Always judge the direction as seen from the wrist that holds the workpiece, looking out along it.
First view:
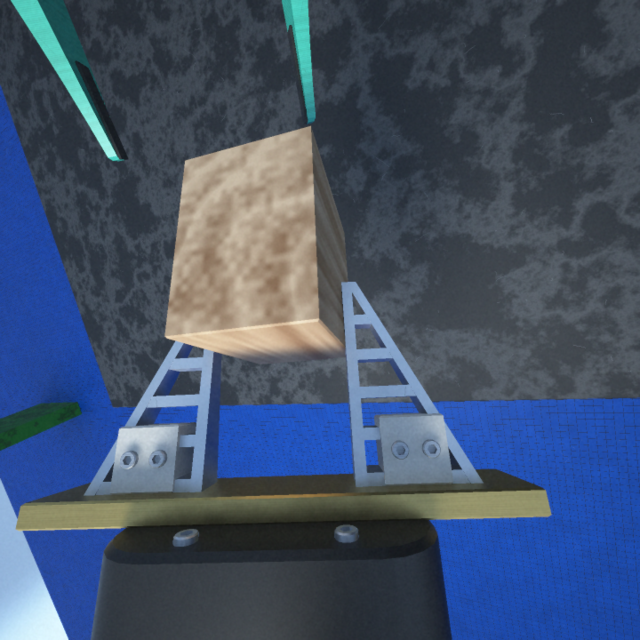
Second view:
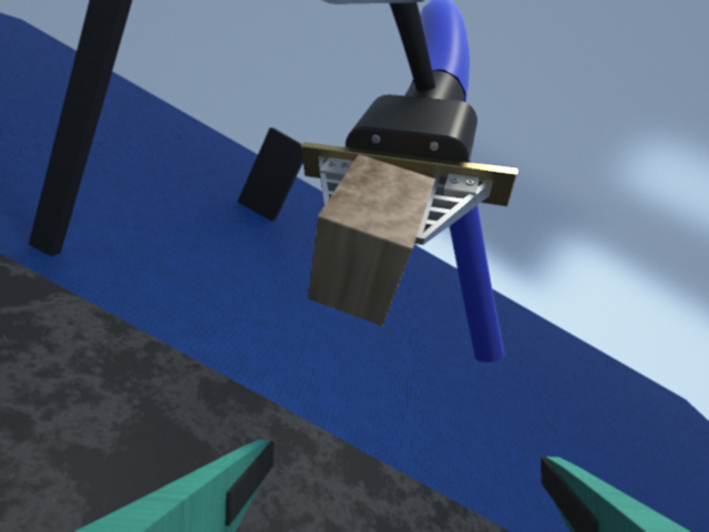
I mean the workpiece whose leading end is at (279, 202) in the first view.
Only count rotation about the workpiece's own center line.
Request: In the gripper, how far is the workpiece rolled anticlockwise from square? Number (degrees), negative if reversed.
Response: 11.3
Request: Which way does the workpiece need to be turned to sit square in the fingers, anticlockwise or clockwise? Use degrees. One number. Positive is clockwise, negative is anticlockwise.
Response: 11.3
